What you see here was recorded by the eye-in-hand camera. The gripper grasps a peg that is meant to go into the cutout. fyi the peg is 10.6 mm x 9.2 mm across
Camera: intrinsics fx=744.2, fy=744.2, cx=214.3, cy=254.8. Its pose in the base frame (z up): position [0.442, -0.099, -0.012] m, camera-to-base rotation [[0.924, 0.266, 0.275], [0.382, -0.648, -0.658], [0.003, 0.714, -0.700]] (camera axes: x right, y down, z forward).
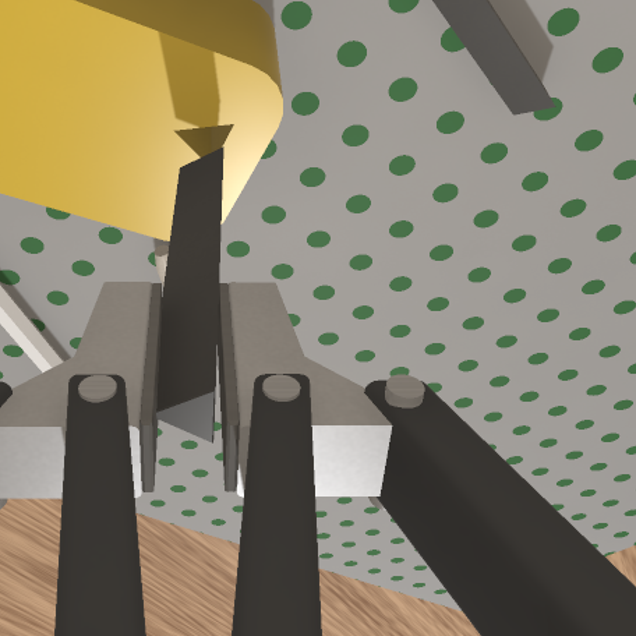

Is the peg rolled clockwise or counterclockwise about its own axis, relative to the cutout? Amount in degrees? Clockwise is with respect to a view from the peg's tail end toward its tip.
Counterclockwise, 21 deg
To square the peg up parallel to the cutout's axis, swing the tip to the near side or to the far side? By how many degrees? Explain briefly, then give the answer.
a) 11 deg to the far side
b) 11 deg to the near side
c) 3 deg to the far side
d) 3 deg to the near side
If it were straight, the peg would be seen about 39° from end-on
It's seen about 28° from end-on
Its tail end leans 39 - 28 = 11° to the near side, so its tip points to the far side
So: b
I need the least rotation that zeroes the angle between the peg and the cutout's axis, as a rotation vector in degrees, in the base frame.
[9, 6, 0]
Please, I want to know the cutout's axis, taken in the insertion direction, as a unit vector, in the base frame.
[0.00, 0.00, -1.00]
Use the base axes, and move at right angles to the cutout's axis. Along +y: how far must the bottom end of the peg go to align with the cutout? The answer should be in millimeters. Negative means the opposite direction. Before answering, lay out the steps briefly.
Move right ≈ -0.5 mm, along [0.93, 0.37, 0.00]
Move to the far side ≈ -1.4 mm, along [0.37, -0.93, 0.00]
y: -0.5 × 0.37 + -1.4 × -0.93 = 1.1 mm
So: 1.1
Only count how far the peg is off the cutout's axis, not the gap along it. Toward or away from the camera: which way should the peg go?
Toward the camera
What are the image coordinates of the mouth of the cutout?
x=206, y=141
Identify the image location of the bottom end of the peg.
x=208, y=168
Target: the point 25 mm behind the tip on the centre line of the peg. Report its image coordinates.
x=204, y=231
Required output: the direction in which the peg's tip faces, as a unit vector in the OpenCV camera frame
[0.03, -0.57, 0.82]
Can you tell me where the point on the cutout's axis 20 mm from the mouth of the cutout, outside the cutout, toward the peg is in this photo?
x=205, y=202
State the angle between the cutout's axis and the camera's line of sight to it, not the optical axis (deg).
37 deg
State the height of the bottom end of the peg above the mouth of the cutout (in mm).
7.6 mm
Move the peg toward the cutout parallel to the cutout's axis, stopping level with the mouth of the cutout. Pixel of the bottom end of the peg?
x=208, y=146
